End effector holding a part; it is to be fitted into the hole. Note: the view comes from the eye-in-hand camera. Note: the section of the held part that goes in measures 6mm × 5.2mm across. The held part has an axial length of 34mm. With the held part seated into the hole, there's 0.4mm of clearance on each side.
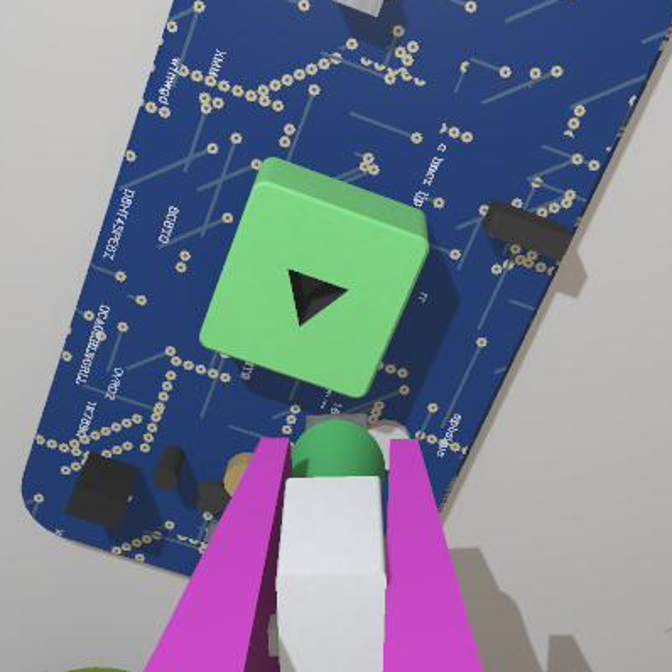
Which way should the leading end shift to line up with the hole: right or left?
Left
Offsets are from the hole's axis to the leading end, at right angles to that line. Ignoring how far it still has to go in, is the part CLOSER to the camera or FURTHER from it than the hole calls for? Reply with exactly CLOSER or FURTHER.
FURTHER
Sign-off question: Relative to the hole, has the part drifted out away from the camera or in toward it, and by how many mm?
Out away from the camera, 6 mm
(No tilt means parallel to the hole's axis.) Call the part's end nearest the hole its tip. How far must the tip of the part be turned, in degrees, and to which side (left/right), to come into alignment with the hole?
2 degrees, right
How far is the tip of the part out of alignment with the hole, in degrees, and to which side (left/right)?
2 degrees, left
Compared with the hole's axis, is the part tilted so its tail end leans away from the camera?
No
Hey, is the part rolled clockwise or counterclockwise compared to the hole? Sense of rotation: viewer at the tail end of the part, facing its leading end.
Counterclockwise
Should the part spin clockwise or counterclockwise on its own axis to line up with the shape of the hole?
Clockwise
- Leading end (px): (337, 429)
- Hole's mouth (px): (312, 295)
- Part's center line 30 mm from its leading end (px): (334, 629)
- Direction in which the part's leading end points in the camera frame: [-0.03, -0.29, 0.96]
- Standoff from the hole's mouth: 18 mm
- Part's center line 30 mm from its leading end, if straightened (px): (320, 649)
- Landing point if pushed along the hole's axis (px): (343, 346)
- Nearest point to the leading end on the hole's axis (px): (300, 372)
